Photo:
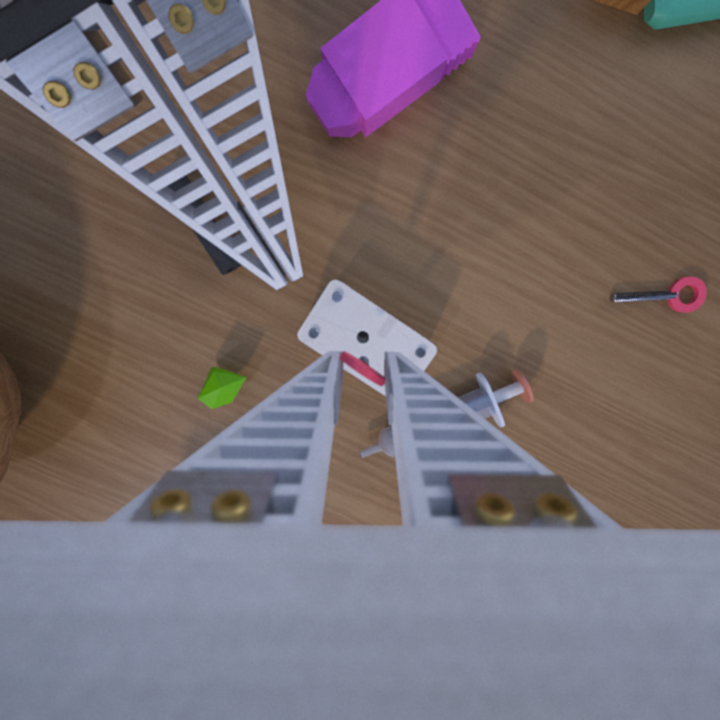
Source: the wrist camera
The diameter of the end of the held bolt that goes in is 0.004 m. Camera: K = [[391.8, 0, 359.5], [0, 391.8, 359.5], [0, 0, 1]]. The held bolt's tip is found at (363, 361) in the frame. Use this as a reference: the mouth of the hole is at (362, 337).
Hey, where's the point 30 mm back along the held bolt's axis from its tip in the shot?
(363, 367)

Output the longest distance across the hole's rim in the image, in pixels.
13 px

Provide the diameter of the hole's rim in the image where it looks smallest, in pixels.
12 px

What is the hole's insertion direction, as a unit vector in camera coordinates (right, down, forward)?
[0.01, -0.17, 0.99]

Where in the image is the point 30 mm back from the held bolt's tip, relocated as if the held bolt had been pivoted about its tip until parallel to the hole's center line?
(363, 379)

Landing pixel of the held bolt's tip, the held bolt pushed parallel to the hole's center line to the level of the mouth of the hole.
(363, 356)

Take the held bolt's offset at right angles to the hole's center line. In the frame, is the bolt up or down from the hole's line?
It's down from the line in the frame.

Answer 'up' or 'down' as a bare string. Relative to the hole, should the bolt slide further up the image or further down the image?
up

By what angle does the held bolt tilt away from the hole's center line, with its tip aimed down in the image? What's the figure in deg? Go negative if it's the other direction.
6

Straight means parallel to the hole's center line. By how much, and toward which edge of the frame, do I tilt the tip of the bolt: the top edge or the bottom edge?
6° toward the top edge
